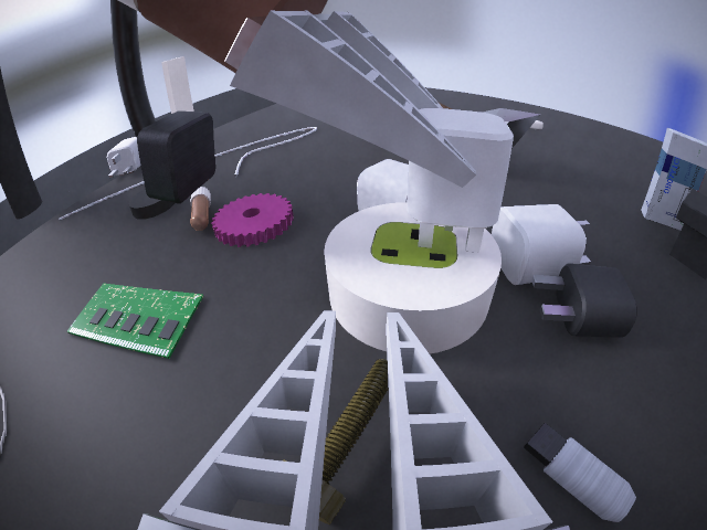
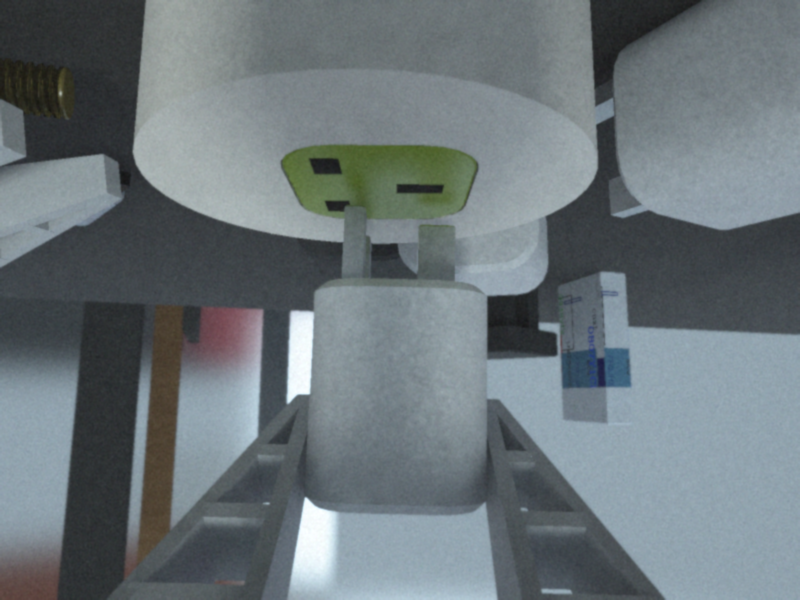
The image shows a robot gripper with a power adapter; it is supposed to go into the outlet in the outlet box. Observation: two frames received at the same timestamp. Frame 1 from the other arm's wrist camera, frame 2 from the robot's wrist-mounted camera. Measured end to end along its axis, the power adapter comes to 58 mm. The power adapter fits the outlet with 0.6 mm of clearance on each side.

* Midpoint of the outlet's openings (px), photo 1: (415,242)
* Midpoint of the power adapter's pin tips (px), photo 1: (448,236)
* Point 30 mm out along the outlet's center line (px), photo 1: (418,186)
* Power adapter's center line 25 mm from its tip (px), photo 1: (454,189)
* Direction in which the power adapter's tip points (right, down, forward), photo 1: [0.03, 0.78, 0.62]
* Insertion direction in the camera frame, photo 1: [0.03, 0.79, 0.61]
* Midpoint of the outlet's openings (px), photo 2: (381,188)
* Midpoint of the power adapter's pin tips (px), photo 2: (402,225)
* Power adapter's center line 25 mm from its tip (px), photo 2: (399,338)
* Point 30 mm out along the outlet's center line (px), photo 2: (379,341)
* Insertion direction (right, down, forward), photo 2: [0.01, -0.99, 0.16]
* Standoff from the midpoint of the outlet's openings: 3 mm
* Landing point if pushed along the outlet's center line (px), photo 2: (402,213)
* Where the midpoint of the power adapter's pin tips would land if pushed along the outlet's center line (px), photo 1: (447,240)

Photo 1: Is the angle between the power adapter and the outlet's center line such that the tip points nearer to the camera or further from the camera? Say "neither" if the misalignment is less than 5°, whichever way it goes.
neither

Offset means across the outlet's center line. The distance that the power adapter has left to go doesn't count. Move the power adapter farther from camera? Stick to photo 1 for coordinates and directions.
No

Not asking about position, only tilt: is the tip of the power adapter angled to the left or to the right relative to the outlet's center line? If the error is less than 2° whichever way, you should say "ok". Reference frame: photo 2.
ok

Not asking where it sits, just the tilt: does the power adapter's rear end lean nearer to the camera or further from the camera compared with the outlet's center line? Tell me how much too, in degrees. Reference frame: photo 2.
0.0°
